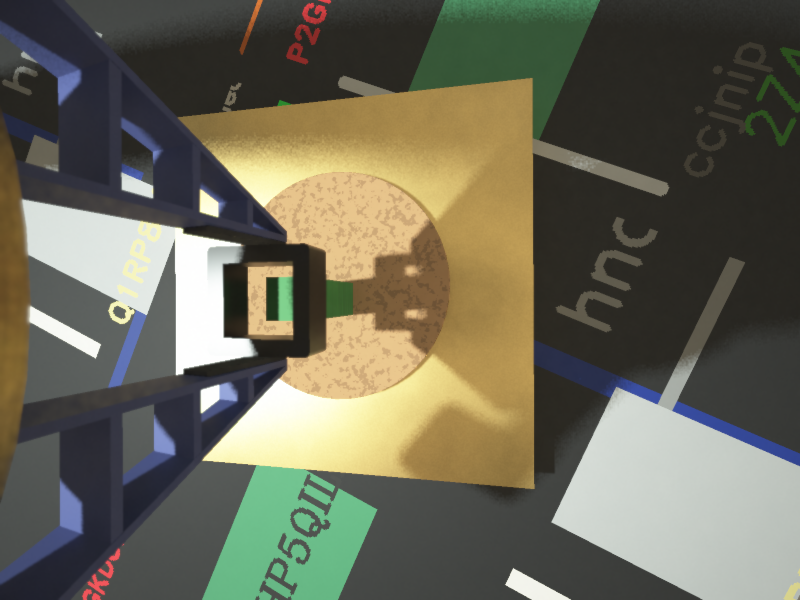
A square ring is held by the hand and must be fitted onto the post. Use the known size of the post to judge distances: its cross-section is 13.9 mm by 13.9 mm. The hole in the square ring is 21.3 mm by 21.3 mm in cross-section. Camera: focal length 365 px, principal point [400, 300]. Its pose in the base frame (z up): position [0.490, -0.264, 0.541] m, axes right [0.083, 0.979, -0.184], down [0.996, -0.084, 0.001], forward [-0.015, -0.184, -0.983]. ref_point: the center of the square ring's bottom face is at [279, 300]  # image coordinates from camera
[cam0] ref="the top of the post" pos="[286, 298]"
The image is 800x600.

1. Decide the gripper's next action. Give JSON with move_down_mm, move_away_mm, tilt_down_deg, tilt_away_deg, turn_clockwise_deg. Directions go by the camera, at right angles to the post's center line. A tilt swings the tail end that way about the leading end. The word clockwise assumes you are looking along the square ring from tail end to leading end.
{"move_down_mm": -0.6, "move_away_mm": -1.7, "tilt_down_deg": 0, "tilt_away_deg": 0, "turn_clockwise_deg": 0}

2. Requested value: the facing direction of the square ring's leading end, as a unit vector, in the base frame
[0.00, 0.00, -1.00]

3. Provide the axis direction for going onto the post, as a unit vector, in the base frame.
[0.00, 0.00, -1.00]

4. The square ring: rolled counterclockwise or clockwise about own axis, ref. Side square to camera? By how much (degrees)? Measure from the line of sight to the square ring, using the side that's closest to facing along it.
0°
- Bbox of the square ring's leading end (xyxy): [233, 249, 327, 351]
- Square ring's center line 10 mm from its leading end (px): [261, 300]
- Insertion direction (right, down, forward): [0.18, 0.00, 0.98]
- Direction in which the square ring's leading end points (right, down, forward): [0.18, 0.00, 0.98]
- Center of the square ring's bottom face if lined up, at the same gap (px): [284, 298]
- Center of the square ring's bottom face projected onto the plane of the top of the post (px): [281, 300]
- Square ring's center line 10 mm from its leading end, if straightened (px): [261, 300]
